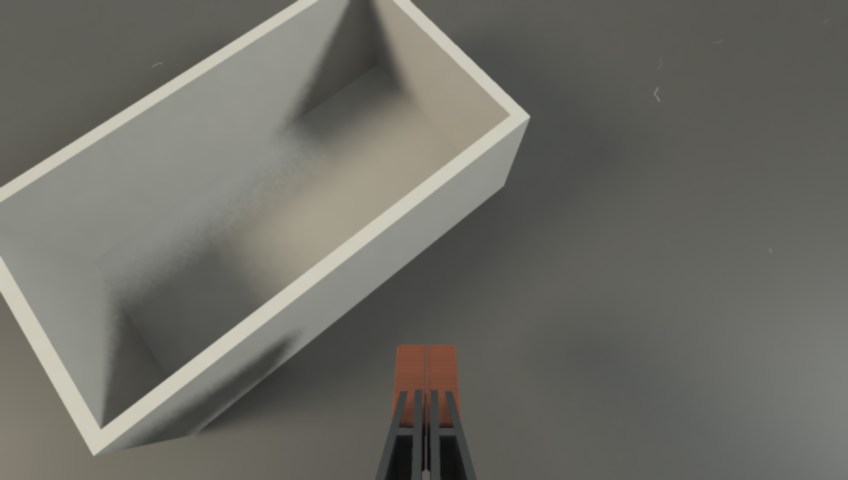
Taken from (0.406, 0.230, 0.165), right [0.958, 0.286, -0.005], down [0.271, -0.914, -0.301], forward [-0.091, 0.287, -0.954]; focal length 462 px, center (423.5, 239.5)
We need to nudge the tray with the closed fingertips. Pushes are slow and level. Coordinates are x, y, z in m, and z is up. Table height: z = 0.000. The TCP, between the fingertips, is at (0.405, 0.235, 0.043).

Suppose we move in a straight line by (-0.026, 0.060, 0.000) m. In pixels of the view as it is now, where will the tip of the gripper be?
(400, 143)

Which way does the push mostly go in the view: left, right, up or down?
up

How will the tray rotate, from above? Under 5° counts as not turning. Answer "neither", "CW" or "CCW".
CCW
